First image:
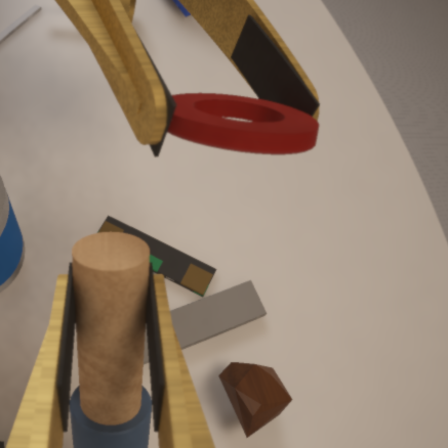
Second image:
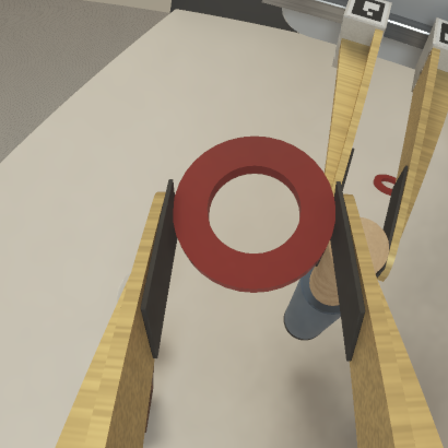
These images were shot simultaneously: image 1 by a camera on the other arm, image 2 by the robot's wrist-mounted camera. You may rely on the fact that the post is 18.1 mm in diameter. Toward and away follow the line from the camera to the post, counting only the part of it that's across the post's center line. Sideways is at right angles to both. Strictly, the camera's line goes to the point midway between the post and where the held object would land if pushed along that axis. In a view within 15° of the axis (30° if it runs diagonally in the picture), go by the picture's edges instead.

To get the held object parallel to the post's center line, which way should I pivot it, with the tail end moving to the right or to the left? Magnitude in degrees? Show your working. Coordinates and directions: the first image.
Leading end at (236, 128)
10 mm back along its center line: (241, 87)
If it were straight, that would be at (240, 87)
The difference has a component of 0.9 px to the right
At about 4.37 px/mm, that's 0.9 / 4.37 = 0.2 mm
Its tail end leans asin(0.2 / 10) = 1° that way, so its leading end points to the left
=> left, 1°

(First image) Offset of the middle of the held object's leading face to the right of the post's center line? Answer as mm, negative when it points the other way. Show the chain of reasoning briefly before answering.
Leading end at (236, 128), post at (110, 249)
Gap along the axis ≈ 27.1 mm
Pushed straight on, it lands at (225, 231)
Its miss has a component of 113.0 px to the right
Scale that way ≈ 4.11 px/mm
Offset = 113.0 / 4.11 = 27.5 mm
=> 27.5

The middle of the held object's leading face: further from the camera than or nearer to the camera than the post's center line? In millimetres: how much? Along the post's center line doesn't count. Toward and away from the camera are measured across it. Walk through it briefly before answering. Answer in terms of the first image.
The first image: leading end at (236, 128), post at (110, 249)
The second image: leading end at (254, 215), post at (359, 246)
Let g be the gap along the axis, d the offset away from the first image's camera, and s the offset to the right in the first image
s ≈ 27.5 mm
In the first image it looks 28.4 mm out along the axis: 0.87 g + 0.49 d - 0.07 s = 28.4
In the second image it looks -8.7 mm out along the axis: 0.34 g - 0.92 d - 0.18 s = -8.7
Solving: g = 27.0 mm, d = 14.0 mm
=> further, 14.0 mm

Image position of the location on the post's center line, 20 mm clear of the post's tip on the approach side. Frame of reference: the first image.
(110, 168)

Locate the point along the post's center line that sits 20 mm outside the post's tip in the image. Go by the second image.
(374, 224)

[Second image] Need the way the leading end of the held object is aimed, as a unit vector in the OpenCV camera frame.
[0.04, 0.36, 0.93]

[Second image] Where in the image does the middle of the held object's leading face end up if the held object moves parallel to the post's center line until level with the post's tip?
(253, 246)

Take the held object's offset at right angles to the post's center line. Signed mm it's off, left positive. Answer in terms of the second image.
28.7 mm

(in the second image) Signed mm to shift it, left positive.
-28.7 mm
